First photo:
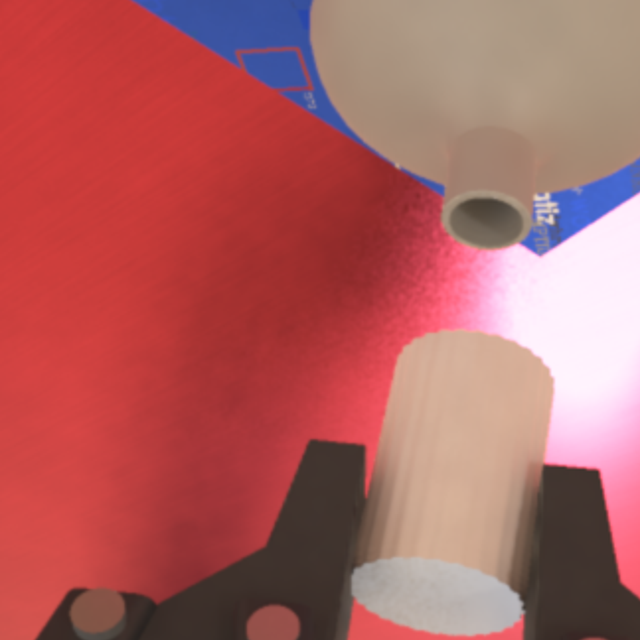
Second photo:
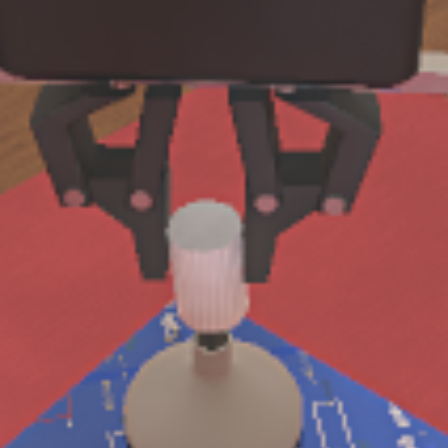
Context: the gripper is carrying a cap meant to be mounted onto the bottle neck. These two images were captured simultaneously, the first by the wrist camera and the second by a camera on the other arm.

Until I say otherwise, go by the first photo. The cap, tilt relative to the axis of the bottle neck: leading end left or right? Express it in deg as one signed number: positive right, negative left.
3.8
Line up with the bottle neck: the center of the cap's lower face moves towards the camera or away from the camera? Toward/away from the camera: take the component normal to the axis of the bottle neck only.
towards
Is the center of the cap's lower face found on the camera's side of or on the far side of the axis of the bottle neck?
far side
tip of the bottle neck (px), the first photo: [486, 222]
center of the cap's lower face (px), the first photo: [475, 377]
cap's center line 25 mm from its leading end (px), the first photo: [438, 580]
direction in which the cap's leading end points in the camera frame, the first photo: [0.15, -0.82, 0.55]
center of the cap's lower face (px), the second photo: [212, 306]
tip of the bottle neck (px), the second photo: [212, 338]
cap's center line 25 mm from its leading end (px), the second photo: [204, 232]
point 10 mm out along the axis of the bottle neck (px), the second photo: [211, 311]
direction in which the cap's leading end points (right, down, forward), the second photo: [0.04, 0.67, 0.74]
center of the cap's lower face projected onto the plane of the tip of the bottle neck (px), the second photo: [213, 354]
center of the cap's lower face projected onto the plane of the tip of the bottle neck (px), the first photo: [488, 253]
